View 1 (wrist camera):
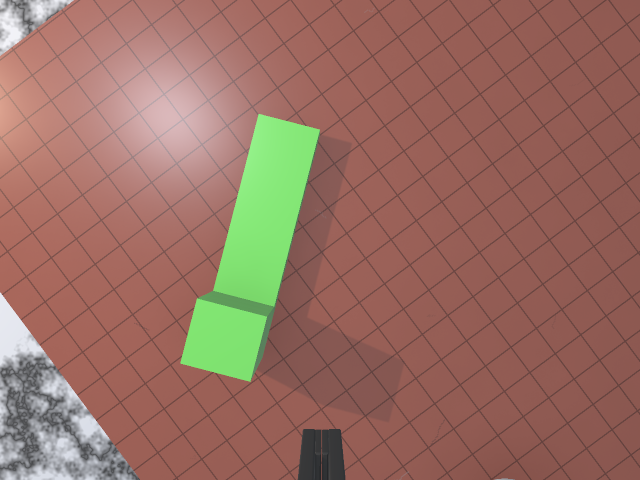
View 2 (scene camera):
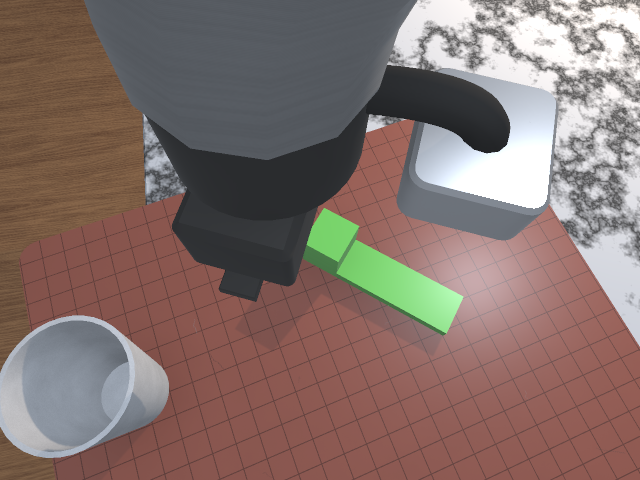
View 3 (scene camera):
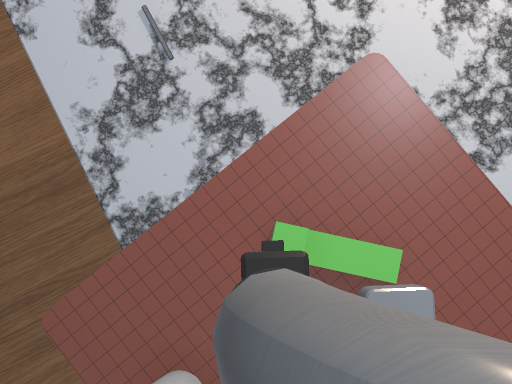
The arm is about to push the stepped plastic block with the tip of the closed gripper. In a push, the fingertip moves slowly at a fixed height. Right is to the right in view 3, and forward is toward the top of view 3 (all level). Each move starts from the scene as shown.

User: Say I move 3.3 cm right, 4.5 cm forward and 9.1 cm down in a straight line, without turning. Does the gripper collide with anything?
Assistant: Yes.

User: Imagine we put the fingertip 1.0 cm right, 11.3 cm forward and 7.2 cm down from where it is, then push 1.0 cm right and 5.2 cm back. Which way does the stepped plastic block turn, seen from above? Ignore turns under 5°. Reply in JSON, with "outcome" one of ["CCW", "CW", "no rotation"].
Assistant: {"outcome": "CCW"}

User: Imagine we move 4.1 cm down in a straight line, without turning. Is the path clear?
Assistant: Yes

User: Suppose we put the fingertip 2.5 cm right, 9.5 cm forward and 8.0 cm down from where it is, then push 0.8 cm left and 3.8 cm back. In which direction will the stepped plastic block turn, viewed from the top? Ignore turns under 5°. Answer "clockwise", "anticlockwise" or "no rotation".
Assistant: anticlockwise

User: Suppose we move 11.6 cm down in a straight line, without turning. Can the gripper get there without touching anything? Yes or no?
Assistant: No

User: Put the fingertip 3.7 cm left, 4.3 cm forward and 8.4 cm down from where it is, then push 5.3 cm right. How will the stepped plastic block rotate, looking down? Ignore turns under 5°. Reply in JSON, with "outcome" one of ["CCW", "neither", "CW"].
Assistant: {"outcome": "neither"}
